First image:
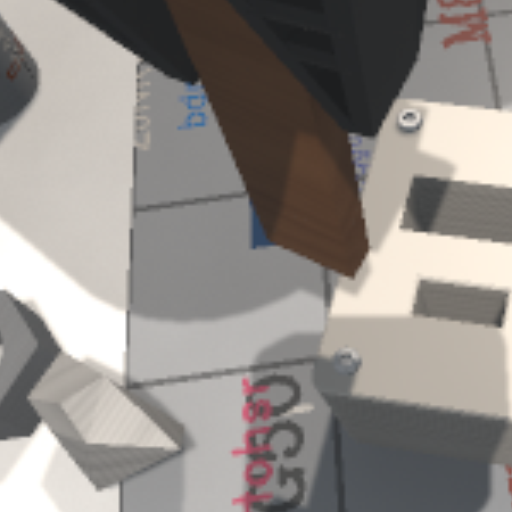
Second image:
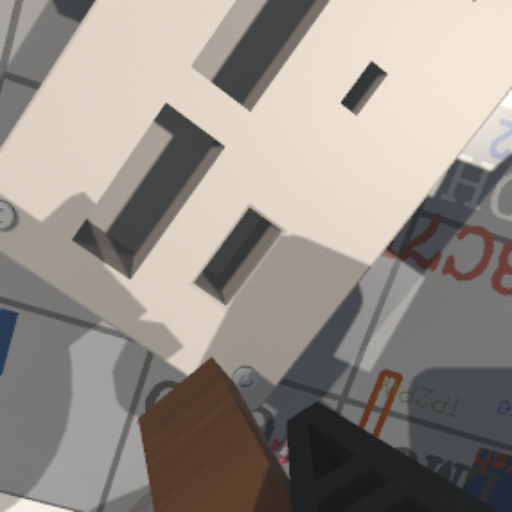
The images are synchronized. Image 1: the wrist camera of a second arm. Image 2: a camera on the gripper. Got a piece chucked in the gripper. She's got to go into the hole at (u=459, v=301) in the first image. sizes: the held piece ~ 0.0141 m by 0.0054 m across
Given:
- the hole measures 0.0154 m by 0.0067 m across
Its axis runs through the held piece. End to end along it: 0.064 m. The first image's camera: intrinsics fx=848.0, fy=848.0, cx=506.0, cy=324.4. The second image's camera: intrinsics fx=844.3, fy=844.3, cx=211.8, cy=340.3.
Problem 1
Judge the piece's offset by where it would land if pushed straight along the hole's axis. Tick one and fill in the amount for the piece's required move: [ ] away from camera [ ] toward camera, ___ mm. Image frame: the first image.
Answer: Toward camera, 6.9 mm
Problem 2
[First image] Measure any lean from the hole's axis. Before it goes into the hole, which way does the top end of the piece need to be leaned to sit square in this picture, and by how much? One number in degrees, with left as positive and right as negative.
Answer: 5°
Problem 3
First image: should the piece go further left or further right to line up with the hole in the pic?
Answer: further right
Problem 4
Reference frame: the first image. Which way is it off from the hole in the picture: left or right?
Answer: Left
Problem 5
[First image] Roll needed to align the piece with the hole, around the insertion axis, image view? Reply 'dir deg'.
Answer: ccw 15
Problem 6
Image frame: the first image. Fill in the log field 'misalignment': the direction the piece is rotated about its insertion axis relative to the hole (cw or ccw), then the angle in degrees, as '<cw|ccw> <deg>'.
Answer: cw 15
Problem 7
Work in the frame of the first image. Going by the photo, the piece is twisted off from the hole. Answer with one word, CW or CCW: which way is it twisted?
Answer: CW
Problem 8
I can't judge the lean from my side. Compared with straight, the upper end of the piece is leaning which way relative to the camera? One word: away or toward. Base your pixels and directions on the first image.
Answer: toward
